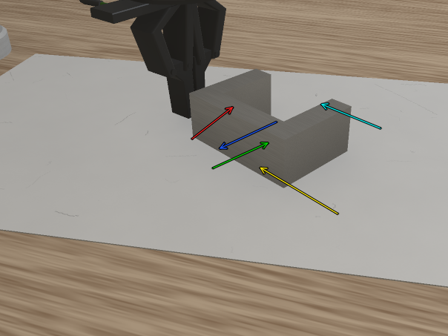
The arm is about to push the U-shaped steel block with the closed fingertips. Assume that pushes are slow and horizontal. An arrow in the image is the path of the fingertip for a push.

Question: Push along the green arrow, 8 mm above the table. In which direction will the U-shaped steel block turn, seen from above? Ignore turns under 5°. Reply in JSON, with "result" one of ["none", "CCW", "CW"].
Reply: {"result": "CCW"}
